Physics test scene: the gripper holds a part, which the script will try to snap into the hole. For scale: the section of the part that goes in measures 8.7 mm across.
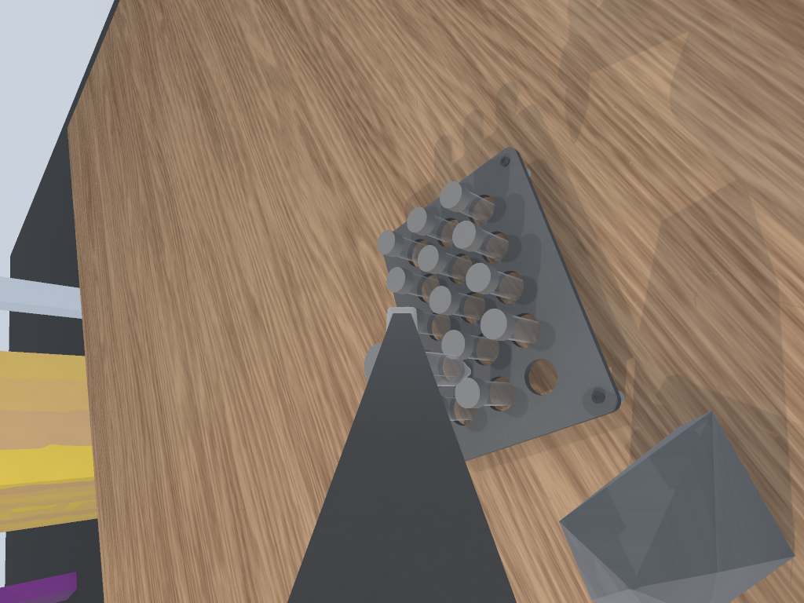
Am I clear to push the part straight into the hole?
Yes. It's lined up and straight, so slide it straight in.
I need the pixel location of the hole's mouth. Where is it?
[540, 376]
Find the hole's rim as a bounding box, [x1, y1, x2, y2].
[524, 358, 557, 395]
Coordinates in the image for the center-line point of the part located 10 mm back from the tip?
[447, 370]
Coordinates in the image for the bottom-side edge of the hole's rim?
[539, 395]
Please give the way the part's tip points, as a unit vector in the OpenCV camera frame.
[0.67, 0.14, 0.73]
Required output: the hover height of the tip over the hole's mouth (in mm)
44.6
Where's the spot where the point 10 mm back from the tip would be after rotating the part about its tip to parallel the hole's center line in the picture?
[446, 369]
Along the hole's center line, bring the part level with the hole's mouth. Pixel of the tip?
[542, 377]
